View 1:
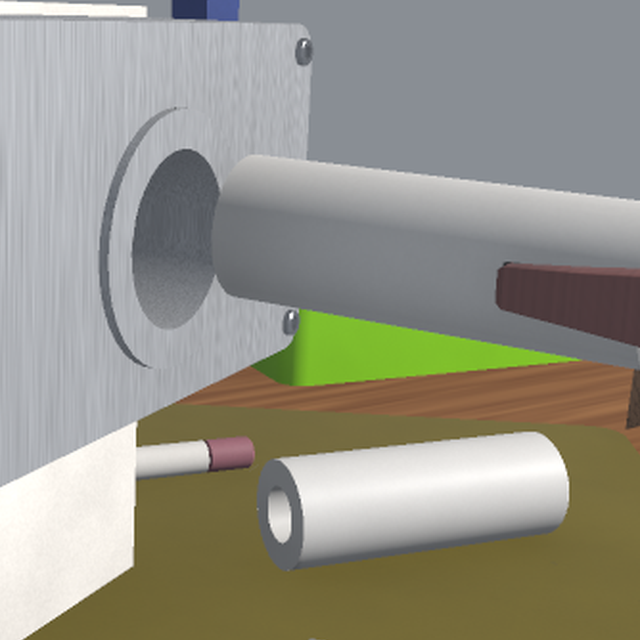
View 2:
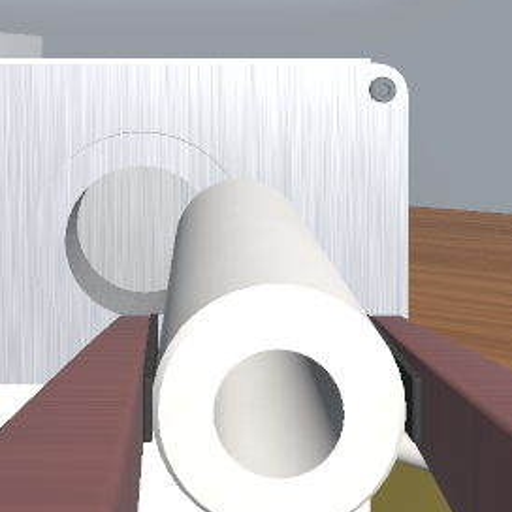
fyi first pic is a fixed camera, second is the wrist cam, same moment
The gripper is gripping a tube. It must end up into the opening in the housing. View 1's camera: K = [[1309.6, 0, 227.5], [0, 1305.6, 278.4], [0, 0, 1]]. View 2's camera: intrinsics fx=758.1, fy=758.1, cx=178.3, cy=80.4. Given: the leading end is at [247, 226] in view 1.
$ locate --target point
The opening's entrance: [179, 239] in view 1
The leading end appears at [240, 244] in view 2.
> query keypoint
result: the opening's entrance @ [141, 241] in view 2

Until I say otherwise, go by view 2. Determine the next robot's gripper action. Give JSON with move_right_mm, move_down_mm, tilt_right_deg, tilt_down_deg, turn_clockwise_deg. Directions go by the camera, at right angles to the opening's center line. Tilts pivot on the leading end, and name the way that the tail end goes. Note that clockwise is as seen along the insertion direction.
{"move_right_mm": -20.3, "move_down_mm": 0.0, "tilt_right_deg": 2, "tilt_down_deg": -1, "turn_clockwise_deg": 0}
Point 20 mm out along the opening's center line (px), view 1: [285, 253]
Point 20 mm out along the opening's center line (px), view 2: [135, 265]
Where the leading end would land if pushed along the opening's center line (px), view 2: [239, 241]
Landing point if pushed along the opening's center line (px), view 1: [234, 224]
